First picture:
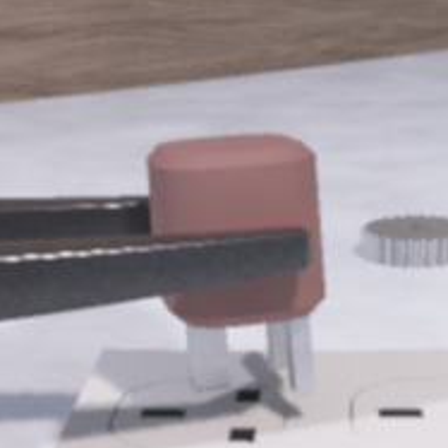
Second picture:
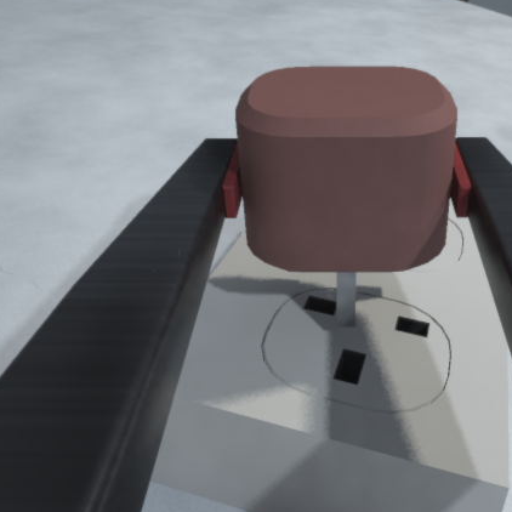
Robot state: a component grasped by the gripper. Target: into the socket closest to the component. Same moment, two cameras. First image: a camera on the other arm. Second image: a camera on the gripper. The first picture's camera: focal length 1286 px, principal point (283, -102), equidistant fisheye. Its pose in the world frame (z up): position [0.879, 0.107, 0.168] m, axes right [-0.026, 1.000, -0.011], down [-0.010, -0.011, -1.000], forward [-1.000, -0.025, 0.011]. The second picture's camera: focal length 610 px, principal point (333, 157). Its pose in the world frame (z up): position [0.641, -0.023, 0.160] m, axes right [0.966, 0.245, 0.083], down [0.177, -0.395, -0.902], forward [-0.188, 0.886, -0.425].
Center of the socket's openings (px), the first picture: (199, 413)
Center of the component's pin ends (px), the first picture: (246, 383)
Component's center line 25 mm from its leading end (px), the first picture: (237, 267)
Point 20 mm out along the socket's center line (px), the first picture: (196, 323)
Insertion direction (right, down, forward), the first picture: [0.01, 1.00, -0.01]
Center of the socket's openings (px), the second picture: (357, 342)
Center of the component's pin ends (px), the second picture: (345, 293)
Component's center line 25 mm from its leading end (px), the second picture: (345, 202)
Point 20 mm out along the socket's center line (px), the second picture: (367, 268)
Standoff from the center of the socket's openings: 4.9 mm
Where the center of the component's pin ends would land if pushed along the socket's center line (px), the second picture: (344, 310)
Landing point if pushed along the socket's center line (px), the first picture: (247, 404)
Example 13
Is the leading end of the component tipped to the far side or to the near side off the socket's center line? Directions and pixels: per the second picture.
Far side
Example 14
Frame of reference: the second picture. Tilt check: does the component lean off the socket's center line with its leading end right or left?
Right
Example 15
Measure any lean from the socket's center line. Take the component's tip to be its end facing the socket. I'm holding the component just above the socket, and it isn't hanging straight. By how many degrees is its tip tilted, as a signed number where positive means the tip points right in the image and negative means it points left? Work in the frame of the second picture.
5.0°
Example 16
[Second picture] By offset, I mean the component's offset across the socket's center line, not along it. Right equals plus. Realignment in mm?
4.0 mm
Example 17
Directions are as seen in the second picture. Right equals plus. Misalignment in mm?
-4.0 mm
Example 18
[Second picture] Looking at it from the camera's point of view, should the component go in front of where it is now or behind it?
front
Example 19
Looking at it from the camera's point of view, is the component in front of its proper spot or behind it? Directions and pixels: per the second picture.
behind
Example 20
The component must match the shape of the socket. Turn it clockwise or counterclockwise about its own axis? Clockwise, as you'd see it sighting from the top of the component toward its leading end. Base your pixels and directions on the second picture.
Clockwise
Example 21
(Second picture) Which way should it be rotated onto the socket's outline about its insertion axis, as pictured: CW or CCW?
CW
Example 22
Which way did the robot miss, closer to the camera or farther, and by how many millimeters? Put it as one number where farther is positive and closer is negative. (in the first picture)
+4.6 mm
